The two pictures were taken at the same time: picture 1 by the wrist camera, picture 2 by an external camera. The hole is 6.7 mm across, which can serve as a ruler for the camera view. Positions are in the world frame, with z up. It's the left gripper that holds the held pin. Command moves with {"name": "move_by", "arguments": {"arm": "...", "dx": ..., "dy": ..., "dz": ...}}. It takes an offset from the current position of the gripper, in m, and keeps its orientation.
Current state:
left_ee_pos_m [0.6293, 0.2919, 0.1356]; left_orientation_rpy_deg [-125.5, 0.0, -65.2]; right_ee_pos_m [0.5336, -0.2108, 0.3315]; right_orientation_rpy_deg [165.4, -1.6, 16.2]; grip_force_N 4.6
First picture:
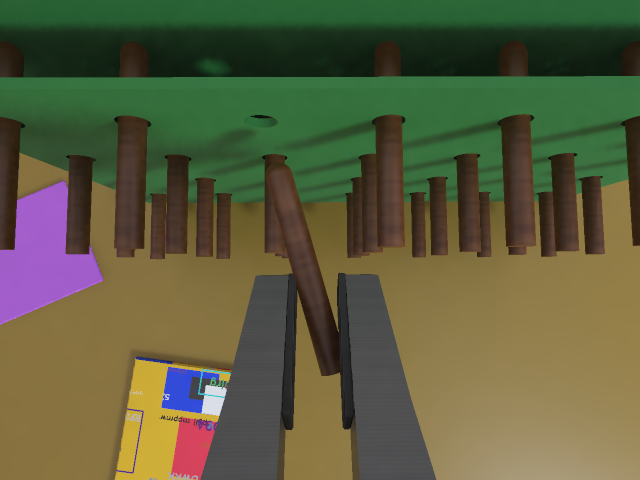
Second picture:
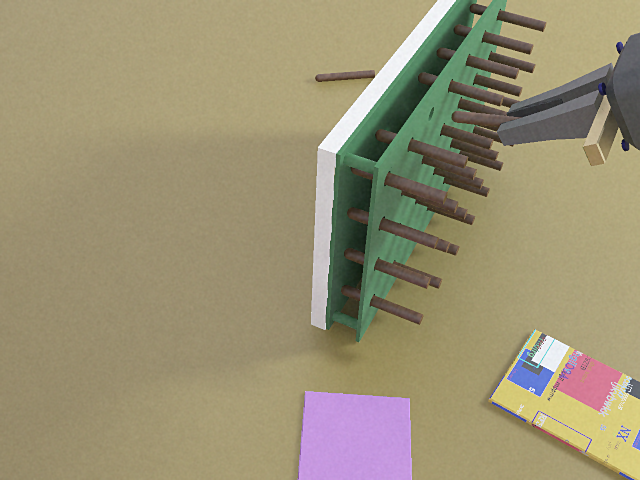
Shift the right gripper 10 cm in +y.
{"name": "move_by", "arguments": {"arm": "right", "dx": 0.0000, "dy": 0.1000, "dz": 0.0000}}
